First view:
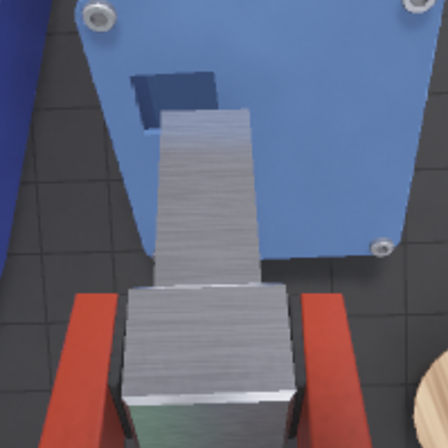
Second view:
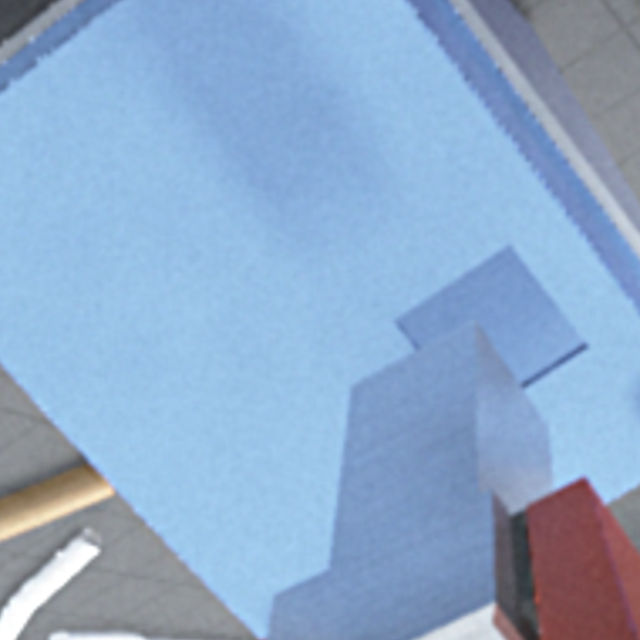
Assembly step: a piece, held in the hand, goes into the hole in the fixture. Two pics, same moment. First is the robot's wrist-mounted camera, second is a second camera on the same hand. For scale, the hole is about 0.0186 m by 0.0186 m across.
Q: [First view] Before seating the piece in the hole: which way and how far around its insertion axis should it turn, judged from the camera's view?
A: counterclockwise 4°
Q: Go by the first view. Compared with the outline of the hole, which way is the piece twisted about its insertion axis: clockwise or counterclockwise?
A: It's twisted clockwise.
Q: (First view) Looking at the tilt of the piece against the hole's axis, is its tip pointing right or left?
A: left
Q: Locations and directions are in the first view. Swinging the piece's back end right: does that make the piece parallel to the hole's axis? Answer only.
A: no
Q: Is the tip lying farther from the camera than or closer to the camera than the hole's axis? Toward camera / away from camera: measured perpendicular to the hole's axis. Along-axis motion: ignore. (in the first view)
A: closer
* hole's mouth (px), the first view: (177, 104)
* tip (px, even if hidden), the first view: (206, 138)
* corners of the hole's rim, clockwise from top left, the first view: (129, 75), (214, 71), (221, 131), (143, 135)
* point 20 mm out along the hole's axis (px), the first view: (172, 169)
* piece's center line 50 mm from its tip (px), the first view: (209, 346)
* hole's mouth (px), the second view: (491, 334)
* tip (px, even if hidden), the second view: (450, 404)
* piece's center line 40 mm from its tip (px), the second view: (448, 595)
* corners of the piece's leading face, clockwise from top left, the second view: (357, 384), (473, 321), (542, 423), (428, 481)
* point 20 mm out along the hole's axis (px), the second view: (499, 408)
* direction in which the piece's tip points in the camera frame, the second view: [0.01, -0.37, 0.93]
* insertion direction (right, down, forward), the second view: [-0.02, -0.35, 0.94]
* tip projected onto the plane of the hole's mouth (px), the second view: (448, 362)
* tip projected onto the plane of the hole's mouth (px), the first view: (207, 103)
